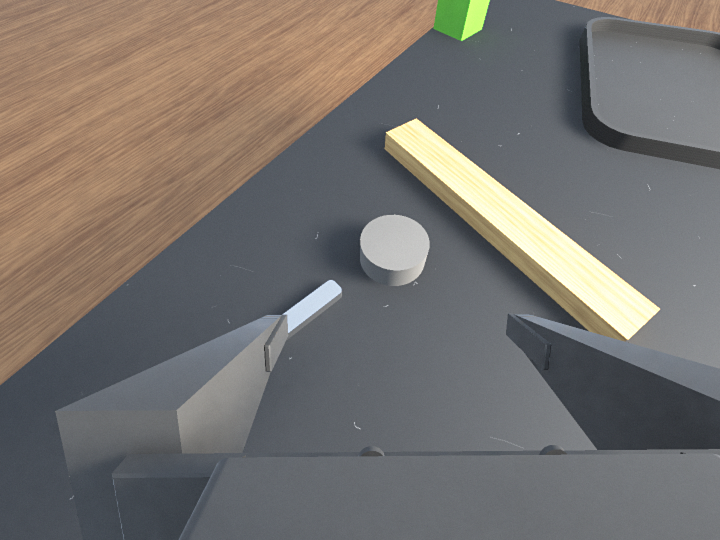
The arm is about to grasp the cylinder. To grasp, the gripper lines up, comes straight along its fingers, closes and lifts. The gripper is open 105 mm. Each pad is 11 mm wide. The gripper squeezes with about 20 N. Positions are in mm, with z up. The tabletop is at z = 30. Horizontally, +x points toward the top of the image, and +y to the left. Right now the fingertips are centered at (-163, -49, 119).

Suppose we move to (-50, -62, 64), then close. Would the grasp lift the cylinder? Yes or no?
No

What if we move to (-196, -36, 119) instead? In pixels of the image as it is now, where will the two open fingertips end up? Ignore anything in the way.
(248, 395) and (492, 393)

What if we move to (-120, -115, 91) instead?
(409, 277) and (580, 276)
